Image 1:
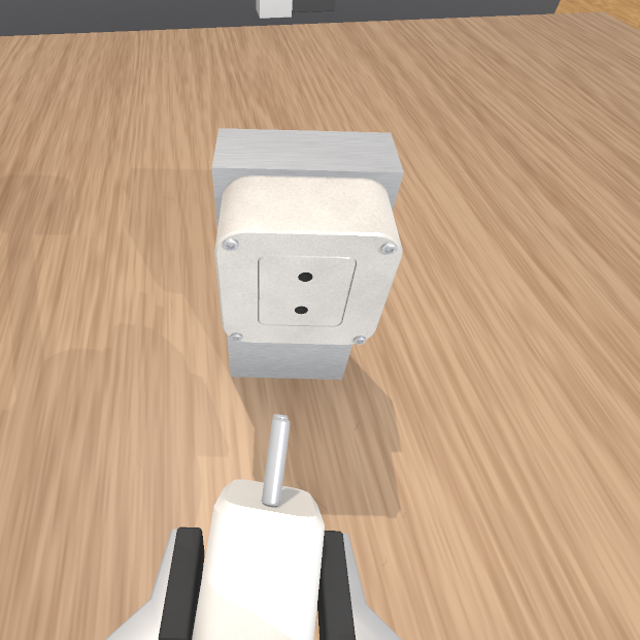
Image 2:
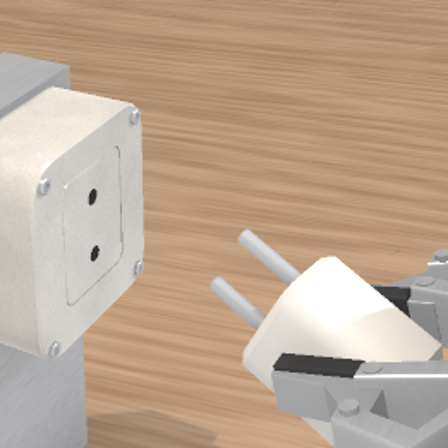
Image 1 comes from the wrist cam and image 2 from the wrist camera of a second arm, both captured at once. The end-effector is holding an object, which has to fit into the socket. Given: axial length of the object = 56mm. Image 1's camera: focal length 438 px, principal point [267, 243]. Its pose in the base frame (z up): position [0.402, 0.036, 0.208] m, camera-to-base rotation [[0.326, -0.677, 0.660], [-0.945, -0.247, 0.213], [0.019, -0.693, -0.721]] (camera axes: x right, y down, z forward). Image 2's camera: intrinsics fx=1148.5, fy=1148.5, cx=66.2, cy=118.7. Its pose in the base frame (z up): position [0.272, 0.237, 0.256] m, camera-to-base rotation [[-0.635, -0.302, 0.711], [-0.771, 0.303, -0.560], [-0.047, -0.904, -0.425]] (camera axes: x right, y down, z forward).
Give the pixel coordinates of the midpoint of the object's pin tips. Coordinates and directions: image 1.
[281, 416]
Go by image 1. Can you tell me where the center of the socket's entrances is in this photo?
[303, 294]
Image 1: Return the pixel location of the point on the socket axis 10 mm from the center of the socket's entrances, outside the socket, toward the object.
[304, 318]
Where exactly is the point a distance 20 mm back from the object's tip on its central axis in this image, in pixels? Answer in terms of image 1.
[270, 501]
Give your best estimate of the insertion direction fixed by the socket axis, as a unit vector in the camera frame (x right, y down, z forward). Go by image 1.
[0.02, -0.72, 0.69]
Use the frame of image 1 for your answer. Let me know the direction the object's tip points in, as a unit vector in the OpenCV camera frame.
[0.15, -0.94, 0.31]
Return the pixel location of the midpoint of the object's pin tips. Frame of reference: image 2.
[227, 258]
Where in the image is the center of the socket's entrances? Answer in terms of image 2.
[93, 225]
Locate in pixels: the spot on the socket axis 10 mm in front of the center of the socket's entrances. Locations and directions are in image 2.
[123, 234]
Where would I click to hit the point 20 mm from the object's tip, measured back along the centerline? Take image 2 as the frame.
[286, 309]
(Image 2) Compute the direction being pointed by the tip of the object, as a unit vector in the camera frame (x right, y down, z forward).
[-0.71, -0.61, 0.36]
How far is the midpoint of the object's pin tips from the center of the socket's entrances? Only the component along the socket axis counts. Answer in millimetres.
46.3 mm
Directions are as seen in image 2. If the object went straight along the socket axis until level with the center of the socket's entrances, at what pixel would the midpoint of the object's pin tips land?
[77, 216]
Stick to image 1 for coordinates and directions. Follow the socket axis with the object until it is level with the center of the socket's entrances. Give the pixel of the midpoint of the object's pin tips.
[280, 280]
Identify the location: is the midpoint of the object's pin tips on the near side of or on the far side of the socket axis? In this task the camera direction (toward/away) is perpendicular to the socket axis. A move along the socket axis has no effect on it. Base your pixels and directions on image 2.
Near side
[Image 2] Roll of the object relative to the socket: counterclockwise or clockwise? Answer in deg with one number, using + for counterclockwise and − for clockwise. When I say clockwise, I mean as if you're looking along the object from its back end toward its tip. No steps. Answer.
0
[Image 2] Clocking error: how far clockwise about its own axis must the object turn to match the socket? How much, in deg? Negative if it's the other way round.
0
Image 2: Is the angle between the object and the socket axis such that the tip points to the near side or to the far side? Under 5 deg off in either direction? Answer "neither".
Near side
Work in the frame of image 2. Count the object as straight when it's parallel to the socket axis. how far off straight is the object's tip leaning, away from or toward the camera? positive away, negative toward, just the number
-9°
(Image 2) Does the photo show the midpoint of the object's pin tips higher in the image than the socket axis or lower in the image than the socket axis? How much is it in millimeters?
1.3 mm higher
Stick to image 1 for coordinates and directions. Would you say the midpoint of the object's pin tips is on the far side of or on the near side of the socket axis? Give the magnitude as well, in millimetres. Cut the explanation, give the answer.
7.9 mm to the near side
